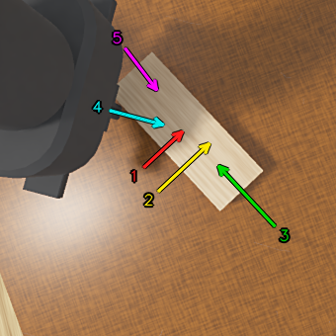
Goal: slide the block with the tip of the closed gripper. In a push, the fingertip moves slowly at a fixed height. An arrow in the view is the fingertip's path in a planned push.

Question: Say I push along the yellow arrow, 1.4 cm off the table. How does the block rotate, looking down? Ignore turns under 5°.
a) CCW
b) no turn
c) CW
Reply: a
